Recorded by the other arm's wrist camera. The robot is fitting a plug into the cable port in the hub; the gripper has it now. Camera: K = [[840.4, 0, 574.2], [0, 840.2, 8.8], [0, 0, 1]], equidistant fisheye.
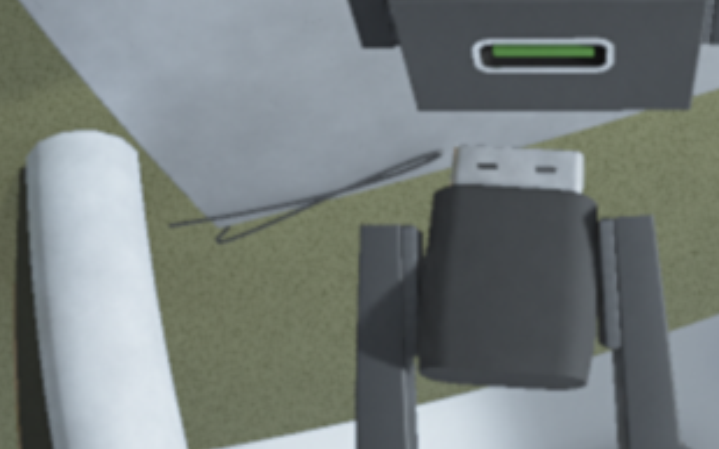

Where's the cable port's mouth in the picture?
(543, 56)

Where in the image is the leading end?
(518, 156)

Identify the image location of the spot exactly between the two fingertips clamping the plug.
(507, 225)

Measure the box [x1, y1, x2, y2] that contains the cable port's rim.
[477, 42, 608, 69]

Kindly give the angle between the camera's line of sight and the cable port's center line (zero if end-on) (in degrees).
52

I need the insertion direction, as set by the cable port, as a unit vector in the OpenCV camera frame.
[0.00, -0.75, 0.66]

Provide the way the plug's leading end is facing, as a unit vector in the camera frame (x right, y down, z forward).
[0.03, -0.78, 0.62]

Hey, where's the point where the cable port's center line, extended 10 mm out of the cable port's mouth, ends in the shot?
(542, 105)

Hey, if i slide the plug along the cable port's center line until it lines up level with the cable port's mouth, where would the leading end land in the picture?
(521, 78)

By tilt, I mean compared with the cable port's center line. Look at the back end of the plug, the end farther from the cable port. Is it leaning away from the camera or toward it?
Away

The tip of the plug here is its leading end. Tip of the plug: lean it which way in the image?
Left

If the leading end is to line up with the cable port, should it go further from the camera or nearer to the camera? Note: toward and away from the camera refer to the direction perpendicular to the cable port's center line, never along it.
nearer

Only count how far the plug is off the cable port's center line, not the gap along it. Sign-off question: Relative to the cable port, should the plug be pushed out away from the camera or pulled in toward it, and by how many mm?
In toward the camera, 6 mm

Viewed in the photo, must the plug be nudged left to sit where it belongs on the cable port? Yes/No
No

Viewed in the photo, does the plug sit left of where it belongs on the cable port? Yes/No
Yes
